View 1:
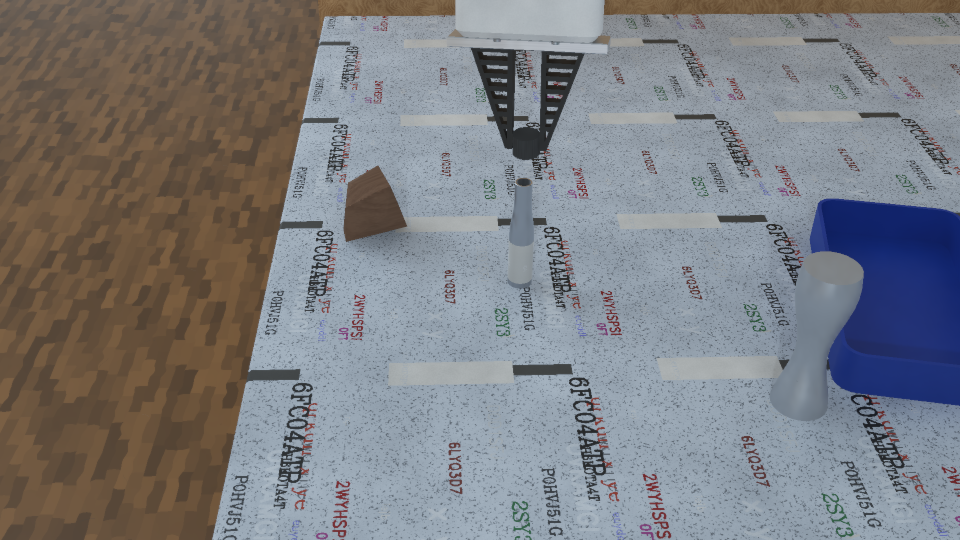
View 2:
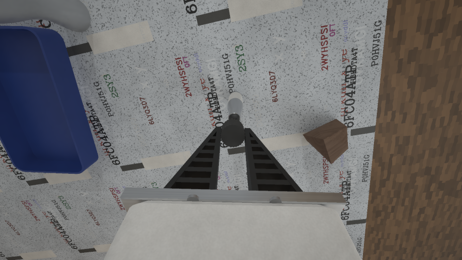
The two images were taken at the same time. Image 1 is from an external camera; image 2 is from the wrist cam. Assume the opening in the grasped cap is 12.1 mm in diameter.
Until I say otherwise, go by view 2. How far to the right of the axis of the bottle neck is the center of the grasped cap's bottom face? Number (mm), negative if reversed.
-0.6
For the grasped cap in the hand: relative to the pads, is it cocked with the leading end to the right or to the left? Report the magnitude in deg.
0°
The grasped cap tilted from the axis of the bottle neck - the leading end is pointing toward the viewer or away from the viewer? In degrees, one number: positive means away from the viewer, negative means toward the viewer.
2
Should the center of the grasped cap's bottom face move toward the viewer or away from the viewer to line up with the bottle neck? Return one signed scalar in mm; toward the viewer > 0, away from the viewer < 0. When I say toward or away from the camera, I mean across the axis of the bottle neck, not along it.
0.8
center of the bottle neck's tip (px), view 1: (523, 182)
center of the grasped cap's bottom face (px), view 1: (526, 152)
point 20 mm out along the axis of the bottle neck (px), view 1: (524, 154)
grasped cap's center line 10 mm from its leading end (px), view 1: (526, 138)
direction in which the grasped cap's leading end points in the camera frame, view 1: [0.04, 0.79, 0.61]
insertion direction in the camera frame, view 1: [-0.01, 0.81, 0.58]
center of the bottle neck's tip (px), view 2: (234, 119)
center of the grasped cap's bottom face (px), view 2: (232, 129)
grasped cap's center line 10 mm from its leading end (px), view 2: (232, 134)
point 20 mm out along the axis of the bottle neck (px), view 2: (233, 128)
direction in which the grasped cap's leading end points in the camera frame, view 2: [0.00, -0.36, 0.93]
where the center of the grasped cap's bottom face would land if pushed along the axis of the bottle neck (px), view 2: (233, 120)
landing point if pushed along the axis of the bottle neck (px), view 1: (525, 181)
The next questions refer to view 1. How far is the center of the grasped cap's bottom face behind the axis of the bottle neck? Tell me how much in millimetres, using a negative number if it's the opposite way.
0.7
